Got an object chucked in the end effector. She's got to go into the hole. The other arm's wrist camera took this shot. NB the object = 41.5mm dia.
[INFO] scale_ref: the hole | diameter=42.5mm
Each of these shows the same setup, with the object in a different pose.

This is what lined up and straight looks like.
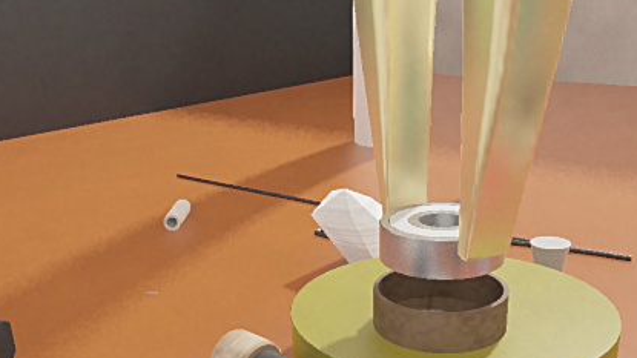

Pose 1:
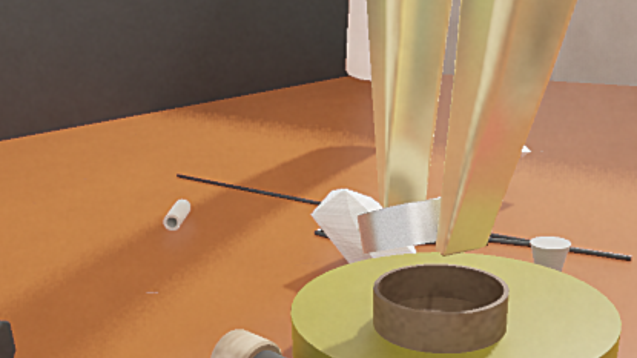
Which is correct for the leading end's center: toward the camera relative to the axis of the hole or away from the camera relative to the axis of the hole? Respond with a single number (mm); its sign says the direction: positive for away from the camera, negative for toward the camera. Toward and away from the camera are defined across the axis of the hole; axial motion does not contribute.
-4
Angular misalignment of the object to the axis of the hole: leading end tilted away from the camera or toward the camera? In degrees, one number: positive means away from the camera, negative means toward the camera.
-19
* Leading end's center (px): (425, 243)
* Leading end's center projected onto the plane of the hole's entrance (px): (423, 291)
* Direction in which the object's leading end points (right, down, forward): [0.17, 0.99, 0.01]
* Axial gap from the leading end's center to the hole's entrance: 17 mm

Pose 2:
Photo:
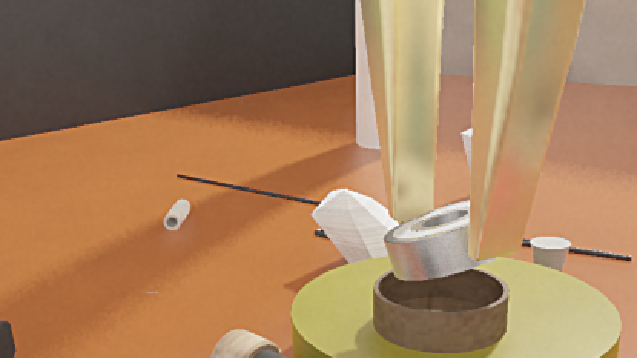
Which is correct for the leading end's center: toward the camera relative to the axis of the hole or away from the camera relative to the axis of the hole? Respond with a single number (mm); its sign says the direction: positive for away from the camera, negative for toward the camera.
-7
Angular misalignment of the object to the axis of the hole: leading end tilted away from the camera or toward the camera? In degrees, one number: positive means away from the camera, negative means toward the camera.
-5
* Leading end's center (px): (455, 255)
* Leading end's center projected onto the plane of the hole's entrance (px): (454, 295)
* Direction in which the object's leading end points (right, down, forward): [0.34, 0.92, 0.19]
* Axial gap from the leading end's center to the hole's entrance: 14 mm

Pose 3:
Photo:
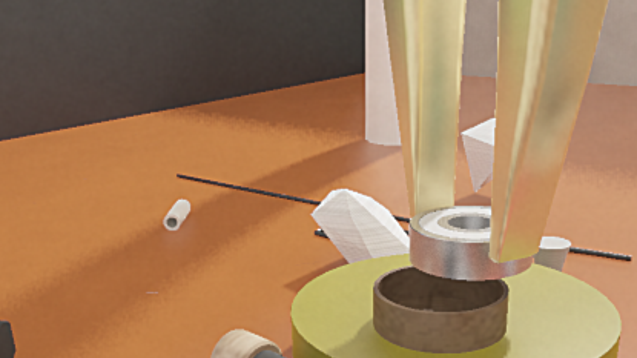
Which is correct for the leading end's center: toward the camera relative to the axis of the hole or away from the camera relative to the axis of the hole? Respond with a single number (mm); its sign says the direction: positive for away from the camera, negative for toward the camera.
8
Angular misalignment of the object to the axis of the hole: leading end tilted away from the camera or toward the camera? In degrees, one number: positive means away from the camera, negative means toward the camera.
0
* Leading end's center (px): (469, 258)
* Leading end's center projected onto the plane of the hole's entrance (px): (468, 279)
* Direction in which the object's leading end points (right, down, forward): [0.06, 0.93, 0.36]
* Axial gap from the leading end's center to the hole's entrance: 8 mm

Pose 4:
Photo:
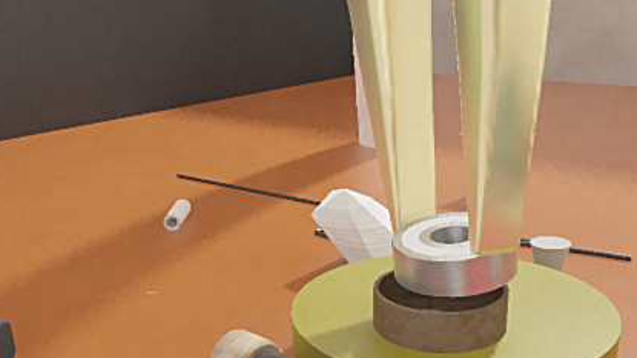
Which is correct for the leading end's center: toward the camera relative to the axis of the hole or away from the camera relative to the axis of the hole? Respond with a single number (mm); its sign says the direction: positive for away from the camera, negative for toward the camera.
5
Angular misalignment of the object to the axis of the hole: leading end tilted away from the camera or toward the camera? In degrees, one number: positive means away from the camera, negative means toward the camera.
4
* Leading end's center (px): (455, 269)
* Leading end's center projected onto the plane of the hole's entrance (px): (454, 282)
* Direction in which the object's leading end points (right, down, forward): [0.16, 0.90, 0.41]
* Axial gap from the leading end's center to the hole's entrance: 5 mm

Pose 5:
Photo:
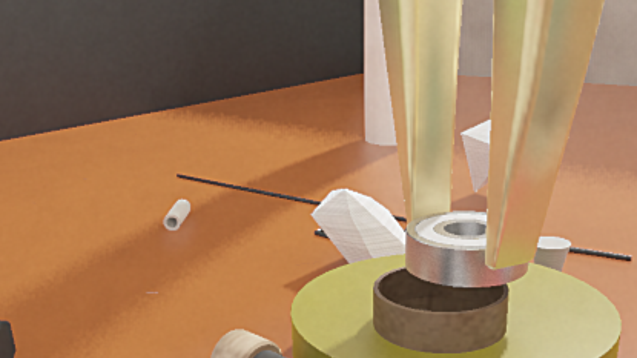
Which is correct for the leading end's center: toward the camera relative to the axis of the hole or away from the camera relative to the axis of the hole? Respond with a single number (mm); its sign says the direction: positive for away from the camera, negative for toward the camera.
7
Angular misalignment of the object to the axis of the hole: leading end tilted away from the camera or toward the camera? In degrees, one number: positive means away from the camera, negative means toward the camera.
0
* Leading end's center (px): (465, 264)
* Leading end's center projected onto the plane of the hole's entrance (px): (464, 280)
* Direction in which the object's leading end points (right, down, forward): [0.06, 0.93, 0.37]
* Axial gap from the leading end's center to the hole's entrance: 6 mm

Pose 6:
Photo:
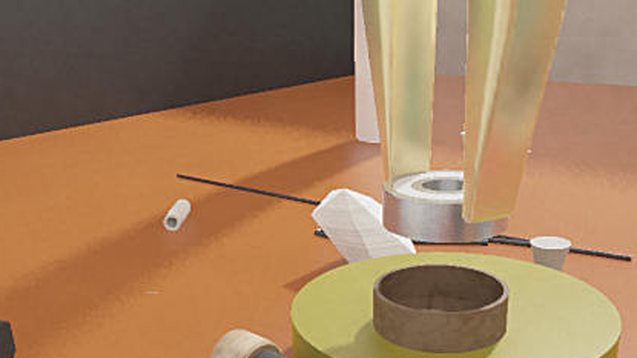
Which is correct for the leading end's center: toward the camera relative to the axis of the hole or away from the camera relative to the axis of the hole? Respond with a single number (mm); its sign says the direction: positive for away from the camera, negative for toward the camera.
3
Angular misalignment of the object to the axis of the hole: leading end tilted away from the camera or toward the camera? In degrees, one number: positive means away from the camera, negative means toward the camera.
0
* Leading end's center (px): (444, 222)
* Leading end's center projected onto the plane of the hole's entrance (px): (442, 283)
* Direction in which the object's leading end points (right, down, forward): [0.06, 0.93, 0.37]
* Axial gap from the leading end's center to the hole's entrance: 22 mm

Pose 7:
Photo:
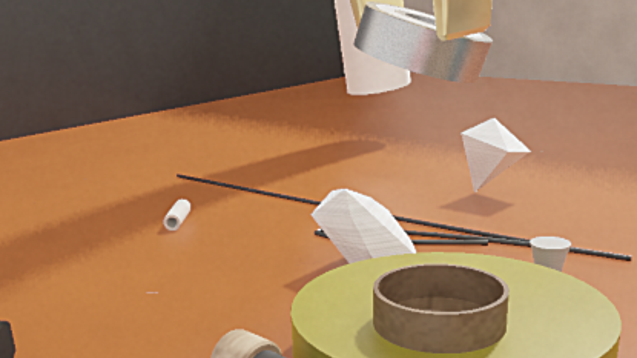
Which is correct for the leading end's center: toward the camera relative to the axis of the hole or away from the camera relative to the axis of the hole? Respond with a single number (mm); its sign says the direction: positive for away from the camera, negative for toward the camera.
9
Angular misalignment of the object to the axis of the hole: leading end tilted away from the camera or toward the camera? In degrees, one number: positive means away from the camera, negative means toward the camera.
2
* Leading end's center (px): (415, 61)
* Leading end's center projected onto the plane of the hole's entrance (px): (411, 276)
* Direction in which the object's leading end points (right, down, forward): [-0.25, 0.86, 0.44]
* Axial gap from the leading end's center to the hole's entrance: 75 mm
